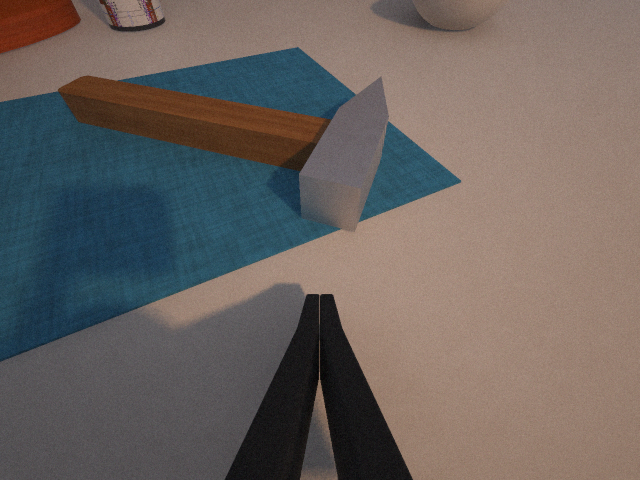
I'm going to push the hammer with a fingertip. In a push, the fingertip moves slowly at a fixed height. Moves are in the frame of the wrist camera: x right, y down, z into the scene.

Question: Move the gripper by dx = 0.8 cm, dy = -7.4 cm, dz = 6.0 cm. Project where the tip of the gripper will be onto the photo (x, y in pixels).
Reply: (332, 169)

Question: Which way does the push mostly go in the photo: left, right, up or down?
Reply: up

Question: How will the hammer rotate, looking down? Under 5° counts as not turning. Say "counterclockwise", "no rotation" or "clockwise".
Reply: no rotation

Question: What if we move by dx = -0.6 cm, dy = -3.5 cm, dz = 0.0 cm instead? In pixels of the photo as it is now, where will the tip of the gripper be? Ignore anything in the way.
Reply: (304, 232)
